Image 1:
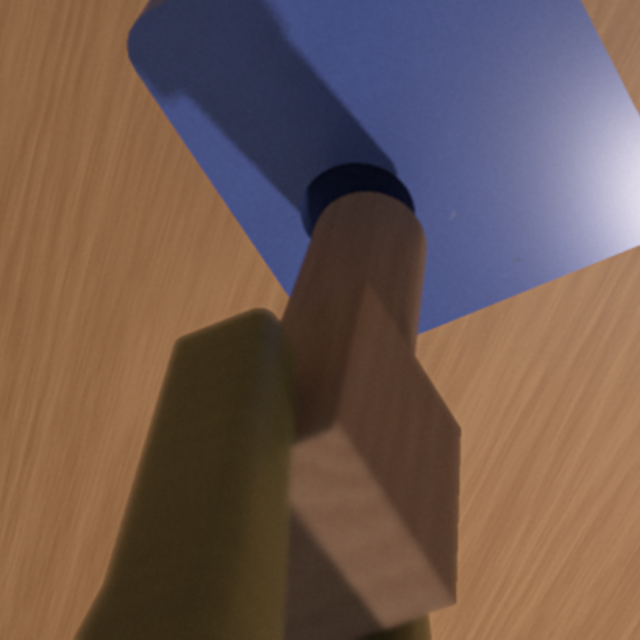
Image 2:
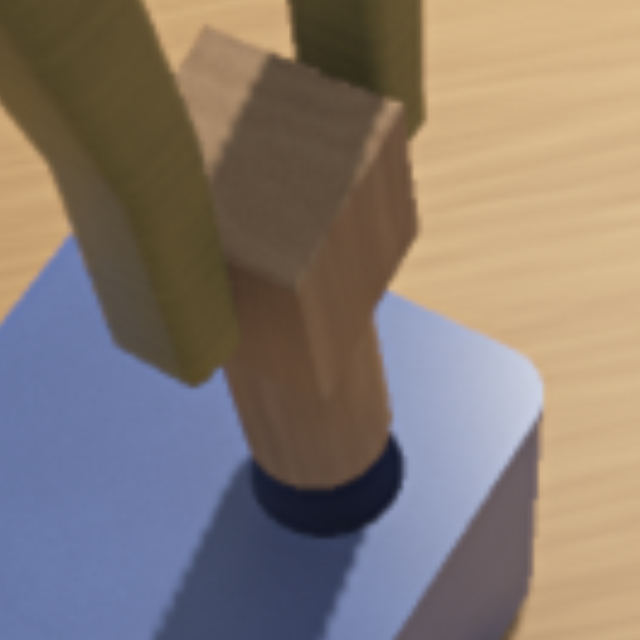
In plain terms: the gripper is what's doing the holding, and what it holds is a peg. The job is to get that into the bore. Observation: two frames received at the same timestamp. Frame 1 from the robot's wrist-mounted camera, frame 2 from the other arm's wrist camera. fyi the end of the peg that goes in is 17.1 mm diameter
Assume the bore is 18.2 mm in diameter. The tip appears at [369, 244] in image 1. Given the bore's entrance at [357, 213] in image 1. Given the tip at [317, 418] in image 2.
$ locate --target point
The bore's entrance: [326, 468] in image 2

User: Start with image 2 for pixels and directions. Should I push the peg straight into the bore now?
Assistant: No. Tilt the peg's tail end 4 degrees right and 8 degrees away from the camera, pivoting on its tip. Shift the peg 1 mm right and 2 mm toward the camera. Then guide it straight in.
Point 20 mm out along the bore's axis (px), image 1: [354, 289]
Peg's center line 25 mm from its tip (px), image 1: [348, 334]
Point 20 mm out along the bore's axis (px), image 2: [318, 377]
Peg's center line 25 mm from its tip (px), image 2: [293, 325]
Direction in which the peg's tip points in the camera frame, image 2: [0.09, 0.36, 0.93]
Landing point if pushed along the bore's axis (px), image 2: [320, 455]
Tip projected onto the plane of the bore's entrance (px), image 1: [370, 215]
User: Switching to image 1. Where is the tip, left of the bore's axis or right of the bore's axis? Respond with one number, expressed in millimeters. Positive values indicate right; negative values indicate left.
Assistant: 2
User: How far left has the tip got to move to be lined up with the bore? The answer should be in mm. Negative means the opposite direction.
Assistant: 2
